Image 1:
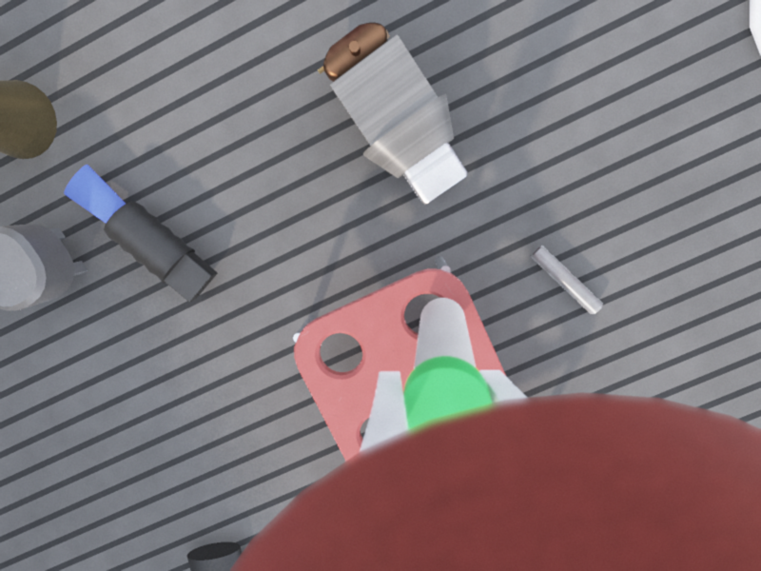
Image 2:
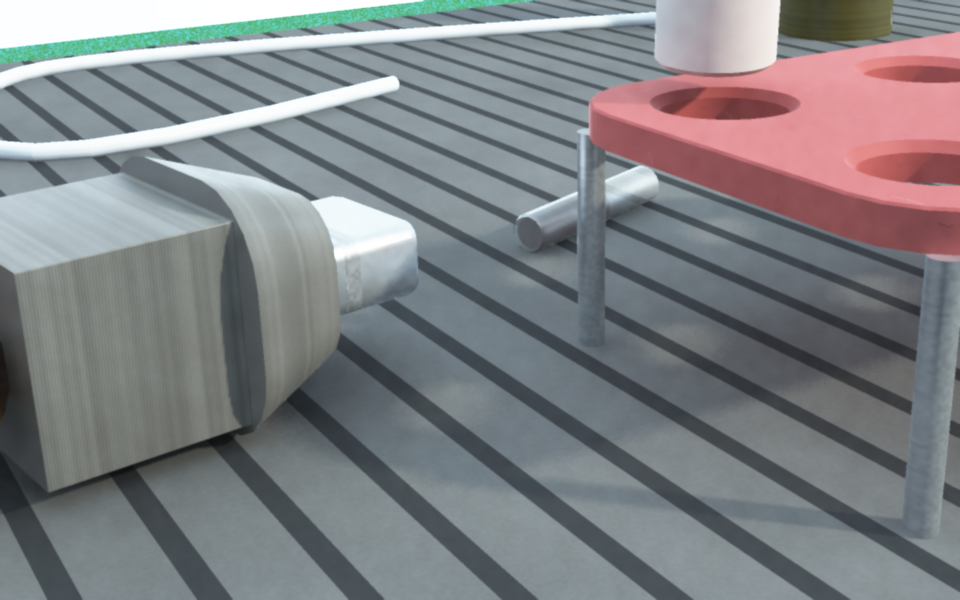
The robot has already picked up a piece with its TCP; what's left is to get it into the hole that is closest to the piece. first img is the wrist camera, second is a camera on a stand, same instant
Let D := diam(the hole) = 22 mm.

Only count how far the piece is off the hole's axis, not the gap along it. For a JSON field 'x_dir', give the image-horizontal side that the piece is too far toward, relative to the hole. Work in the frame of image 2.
left

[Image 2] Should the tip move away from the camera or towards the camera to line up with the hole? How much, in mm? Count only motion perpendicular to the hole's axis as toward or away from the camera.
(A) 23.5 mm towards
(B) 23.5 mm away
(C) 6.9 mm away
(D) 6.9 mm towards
D

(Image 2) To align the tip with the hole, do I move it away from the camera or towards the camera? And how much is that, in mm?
Towards, 6.9 mm

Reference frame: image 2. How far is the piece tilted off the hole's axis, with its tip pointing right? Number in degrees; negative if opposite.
-1

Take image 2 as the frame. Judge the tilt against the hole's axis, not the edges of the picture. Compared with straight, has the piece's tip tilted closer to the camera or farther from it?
Farther from the camera.

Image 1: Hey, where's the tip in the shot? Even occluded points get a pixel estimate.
[442, 318]

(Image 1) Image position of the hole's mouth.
[426, 316]

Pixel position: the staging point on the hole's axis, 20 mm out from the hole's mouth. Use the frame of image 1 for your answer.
[429, 327]

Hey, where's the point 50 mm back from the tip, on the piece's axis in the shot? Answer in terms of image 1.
[443, 351]

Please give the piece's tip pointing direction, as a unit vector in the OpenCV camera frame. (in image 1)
[0.11, -0.18, 0.98]

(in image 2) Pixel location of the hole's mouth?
[724, 102]

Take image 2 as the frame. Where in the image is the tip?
[714, 62]

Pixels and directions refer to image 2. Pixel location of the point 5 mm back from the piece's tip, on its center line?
[716, 33]

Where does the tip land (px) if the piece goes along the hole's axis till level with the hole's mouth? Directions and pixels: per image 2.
[713, 93]

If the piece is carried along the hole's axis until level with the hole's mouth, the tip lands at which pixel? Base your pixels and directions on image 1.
[441, 316]
